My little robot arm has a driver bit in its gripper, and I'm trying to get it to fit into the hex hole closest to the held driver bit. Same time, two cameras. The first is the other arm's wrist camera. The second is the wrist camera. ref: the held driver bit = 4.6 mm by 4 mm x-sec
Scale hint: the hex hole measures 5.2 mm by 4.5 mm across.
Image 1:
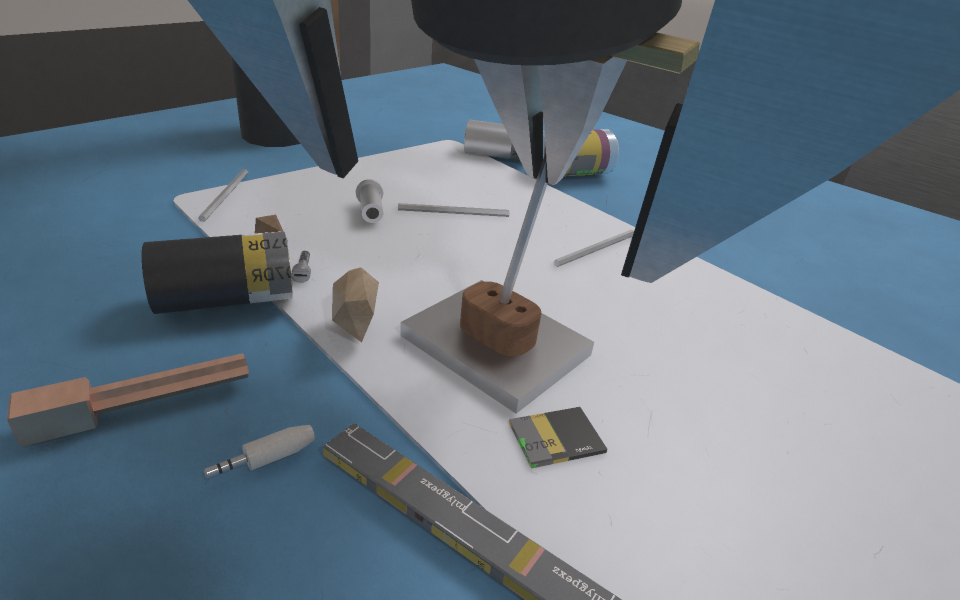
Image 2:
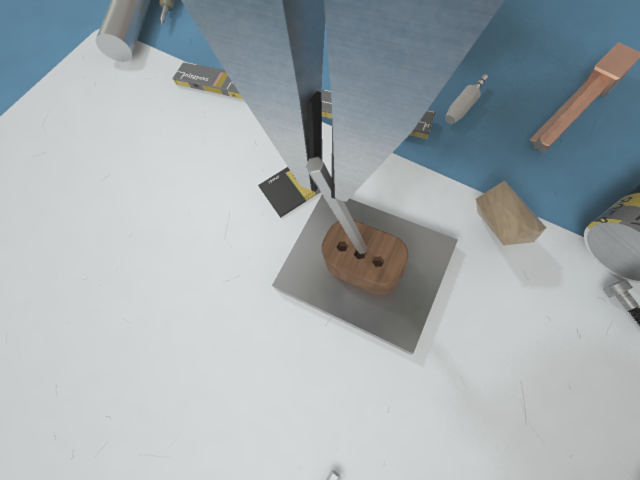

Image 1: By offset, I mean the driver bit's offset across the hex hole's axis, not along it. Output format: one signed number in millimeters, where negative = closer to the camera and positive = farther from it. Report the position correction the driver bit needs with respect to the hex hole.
1.6

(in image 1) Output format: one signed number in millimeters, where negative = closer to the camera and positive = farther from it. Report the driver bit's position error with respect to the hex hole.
-1.6

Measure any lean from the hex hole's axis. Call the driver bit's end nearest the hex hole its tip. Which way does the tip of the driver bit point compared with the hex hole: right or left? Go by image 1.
Left

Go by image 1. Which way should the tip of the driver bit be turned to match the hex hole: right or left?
Right

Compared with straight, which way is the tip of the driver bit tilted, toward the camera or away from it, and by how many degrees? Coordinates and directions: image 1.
Toward the camera, 3.0°

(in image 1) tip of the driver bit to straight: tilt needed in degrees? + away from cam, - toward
+3.0°

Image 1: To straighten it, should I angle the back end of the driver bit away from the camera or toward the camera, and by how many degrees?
Toward the camera, 3.0 degrees

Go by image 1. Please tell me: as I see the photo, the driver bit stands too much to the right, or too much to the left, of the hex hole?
Too much to the left
